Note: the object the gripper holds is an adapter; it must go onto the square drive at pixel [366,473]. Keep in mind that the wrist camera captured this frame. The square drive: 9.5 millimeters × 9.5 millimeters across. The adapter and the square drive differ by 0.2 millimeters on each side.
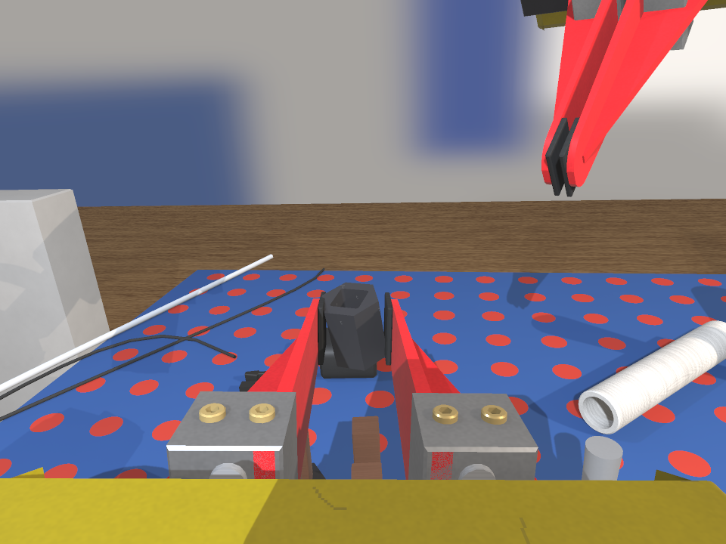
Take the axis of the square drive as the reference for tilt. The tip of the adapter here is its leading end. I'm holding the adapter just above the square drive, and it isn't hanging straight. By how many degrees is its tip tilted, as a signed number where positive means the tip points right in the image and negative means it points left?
6°
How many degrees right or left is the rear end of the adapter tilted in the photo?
6° left.
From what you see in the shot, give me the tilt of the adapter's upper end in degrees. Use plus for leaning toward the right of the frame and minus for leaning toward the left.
-6°
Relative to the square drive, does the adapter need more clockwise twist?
No.
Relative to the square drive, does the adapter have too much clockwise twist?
Yes.
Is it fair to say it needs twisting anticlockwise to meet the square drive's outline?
Yes
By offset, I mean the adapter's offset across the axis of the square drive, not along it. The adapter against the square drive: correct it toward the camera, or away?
toward the camera
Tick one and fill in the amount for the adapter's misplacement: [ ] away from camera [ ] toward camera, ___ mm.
Away from camera, 27.9 mm
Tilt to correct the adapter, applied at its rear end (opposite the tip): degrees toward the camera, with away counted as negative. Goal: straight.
-10°
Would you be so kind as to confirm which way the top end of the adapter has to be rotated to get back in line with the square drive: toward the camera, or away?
Away
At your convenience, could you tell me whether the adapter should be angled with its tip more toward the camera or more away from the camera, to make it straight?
Toward
